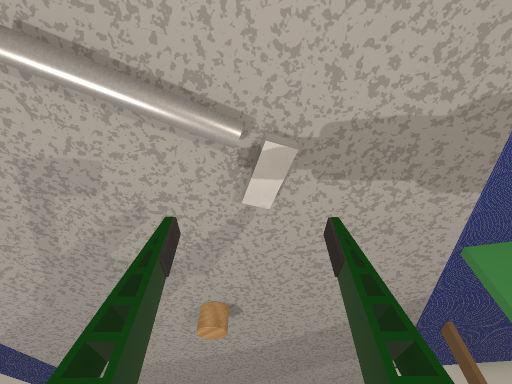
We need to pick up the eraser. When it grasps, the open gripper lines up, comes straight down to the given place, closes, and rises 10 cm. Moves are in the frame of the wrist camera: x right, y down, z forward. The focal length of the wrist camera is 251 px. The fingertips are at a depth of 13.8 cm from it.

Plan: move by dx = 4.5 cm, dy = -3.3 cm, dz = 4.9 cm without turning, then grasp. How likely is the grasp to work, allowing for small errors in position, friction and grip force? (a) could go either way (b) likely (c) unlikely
c

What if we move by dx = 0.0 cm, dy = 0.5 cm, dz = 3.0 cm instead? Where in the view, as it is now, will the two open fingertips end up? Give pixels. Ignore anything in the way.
[192, 227] and [313, 227]

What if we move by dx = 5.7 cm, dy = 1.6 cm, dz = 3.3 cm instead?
[277, 242] and [395, 243]
